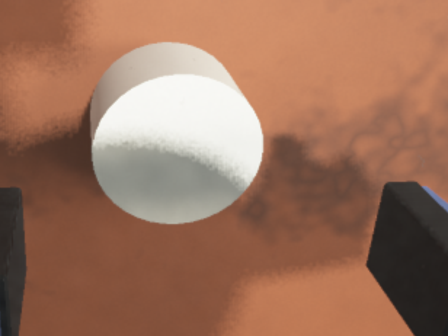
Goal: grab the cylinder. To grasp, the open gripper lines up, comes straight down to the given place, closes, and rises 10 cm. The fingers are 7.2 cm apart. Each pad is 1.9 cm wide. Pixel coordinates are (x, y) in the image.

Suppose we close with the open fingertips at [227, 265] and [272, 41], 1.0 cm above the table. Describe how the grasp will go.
A finger catches its edge, and pushes it aside.
